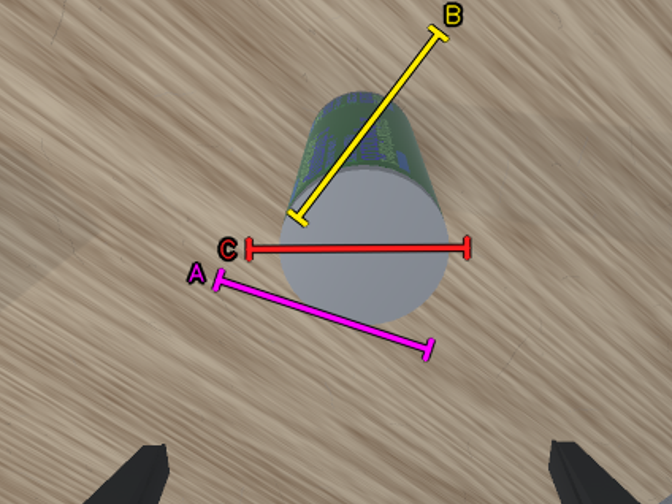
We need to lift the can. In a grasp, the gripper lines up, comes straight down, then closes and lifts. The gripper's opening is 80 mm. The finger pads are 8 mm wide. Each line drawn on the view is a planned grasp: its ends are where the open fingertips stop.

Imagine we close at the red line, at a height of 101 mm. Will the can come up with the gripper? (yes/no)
yes
